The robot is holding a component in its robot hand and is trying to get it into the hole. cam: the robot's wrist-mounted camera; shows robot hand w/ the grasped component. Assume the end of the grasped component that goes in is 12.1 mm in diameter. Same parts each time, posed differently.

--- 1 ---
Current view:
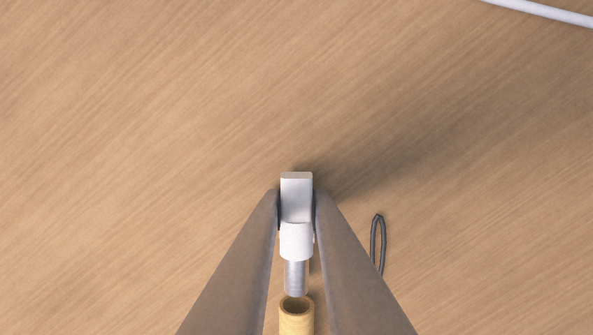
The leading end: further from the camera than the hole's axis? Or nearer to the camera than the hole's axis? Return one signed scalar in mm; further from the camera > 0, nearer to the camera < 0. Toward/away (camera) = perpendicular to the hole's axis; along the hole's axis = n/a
0.0
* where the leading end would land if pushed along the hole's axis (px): (296, 304)

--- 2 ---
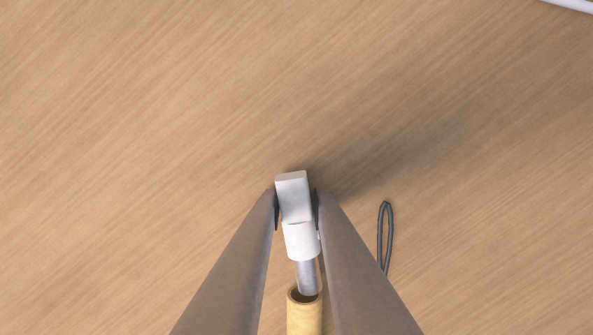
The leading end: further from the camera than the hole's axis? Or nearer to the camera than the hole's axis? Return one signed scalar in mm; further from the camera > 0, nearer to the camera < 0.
1.2
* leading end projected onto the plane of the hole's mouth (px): (310, 292)

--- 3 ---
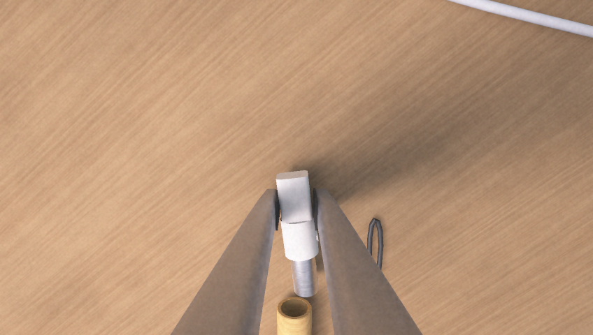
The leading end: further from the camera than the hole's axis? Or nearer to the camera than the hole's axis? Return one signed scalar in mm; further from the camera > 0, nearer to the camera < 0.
-1.6
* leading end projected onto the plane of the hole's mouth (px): (306, 309)

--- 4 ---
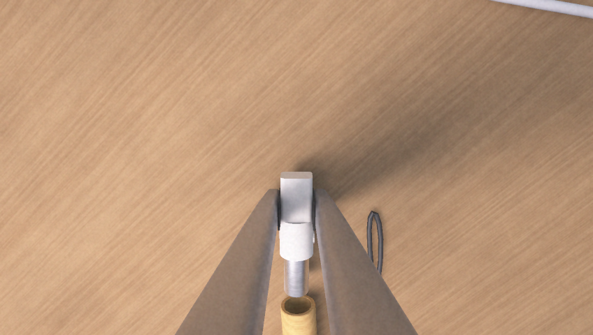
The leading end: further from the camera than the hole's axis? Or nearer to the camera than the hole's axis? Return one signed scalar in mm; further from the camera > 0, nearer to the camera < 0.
-1.9
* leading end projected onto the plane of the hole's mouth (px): (297, 307)

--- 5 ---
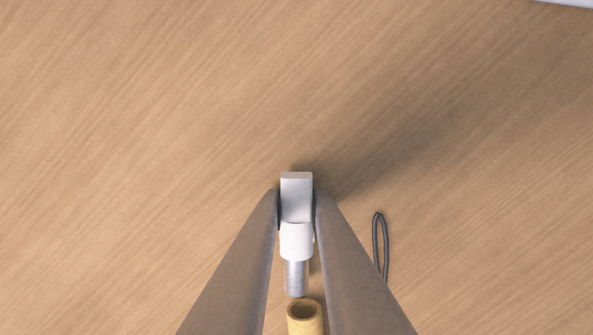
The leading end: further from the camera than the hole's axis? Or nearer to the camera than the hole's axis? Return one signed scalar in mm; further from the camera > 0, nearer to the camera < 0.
0.7
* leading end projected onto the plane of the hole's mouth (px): (298, 308)

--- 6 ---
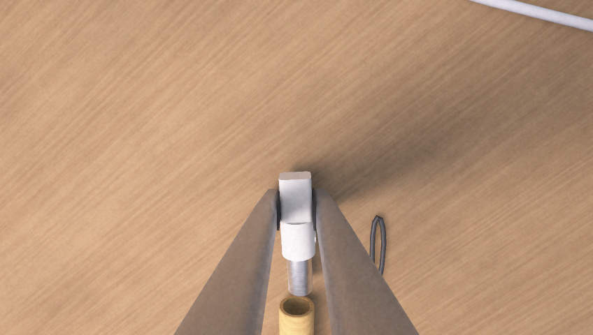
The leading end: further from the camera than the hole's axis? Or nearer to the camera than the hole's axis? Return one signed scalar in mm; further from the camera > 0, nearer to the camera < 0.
0.9
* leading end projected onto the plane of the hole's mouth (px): (300, 304)

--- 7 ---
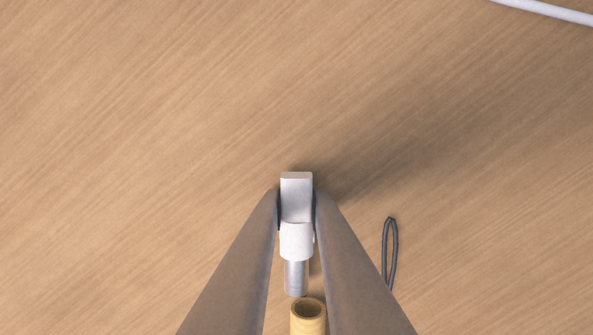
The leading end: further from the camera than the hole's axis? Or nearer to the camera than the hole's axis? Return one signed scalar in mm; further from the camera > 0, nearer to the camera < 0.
1.2
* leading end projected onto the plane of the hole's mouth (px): (296, 306)

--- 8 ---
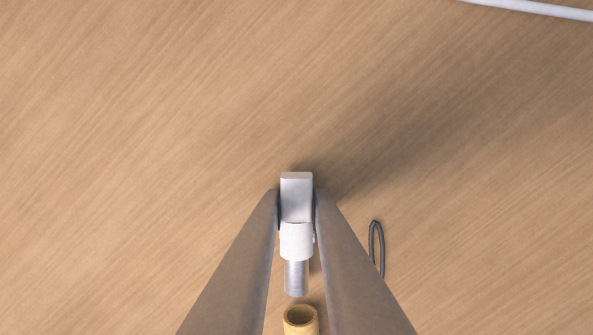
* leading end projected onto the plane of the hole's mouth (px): (298, 314)
